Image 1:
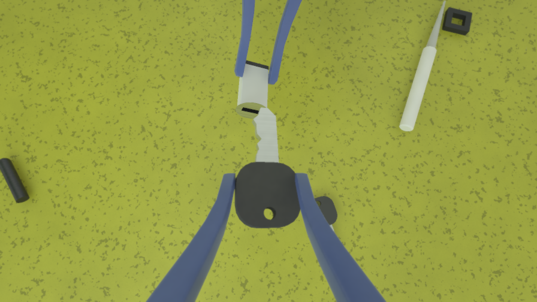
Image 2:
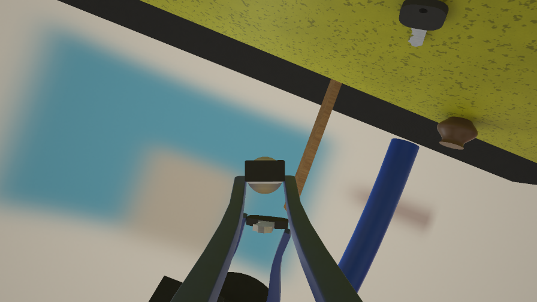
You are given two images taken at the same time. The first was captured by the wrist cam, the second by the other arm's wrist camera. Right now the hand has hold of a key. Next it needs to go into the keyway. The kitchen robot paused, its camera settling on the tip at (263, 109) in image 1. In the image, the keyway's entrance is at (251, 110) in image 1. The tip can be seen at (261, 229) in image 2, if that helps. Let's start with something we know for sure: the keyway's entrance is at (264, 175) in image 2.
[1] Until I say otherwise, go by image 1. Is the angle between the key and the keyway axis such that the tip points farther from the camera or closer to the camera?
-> closer
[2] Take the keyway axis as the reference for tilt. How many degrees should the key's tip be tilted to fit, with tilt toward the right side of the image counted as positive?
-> 5°
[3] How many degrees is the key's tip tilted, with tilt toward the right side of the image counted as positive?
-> -5°
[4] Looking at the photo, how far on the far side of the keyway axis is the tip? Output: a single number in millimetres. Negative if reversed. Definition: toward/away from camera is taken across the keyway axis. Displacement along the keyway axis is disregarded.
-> -21.5
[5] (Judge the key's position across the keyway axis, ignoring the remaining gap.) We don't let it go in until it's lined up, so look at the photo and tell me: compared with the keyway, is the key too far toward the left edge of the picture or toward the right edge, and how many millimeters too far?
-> Toward the right edge, 4.6 mm
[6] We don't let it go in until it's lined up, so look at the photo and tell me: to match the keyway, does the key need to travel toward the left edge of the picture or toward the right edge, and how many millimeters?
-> Toward the left edge, 4.6 mm
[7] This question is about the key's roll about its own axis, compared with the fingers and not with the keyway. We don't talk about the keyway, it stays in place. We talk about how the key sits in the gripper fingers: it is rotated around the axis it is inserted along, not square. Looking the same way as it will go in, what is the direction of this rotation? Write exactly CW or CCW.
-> CW
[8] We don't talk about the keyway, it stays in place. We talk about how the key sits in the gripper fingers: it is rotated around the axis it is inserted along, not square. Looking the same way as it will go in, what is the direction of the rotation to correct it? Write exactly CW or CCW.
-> CCW
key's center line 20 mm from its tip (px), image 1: (265, 161)
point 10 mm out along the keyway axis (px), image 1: (250, 131)
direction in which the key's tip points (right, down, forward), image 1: [-0.05, -0.94, 0.34]
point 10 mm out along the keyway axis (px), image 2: (264, 176)
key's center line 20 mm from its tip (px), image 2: (265, 224)
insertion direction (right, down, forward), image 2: [0.01, -0.13, -0.99]
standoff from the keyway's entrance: 11.4 mm
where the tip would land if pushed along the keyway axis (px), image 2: (260, 233)
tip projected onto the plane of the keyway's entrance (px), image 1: (264, 83)
